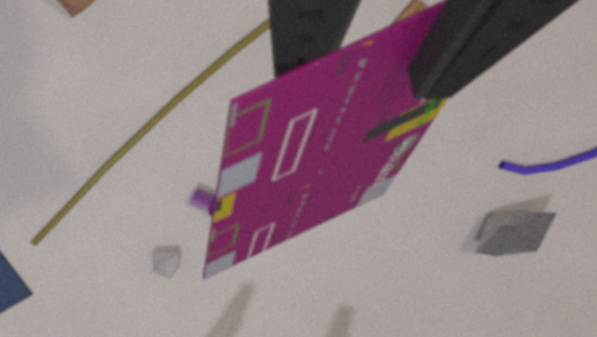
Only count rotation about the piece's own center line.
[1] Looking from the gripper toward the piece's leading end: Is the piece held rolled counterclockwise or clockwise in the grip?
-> Counterclockwise
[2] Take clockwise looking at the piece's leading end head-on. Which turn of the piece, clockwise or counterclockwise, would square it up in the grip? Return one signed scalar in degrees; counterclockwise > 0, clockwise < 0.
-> 24
